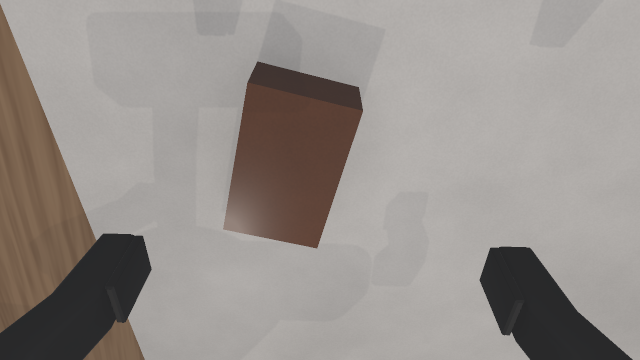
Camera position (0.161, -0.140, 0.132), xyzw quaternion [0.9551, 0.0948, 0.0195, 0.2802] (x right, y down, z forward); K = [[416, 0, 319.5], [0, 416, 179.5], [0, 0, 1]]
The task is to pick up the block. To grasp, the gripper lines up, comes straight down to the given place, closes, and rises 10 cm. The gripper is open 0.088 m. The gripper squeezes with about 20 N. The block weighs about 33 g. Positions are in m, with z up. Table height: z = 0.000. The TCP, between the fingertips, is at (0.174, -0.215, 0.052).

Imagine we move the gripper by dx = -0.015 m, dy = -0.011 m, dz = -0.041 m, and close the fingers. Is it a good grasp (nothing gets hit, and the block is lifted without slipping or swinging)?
Yes.

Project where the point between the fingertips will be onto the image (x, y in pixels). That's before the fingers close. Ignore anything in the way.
(271, 192)
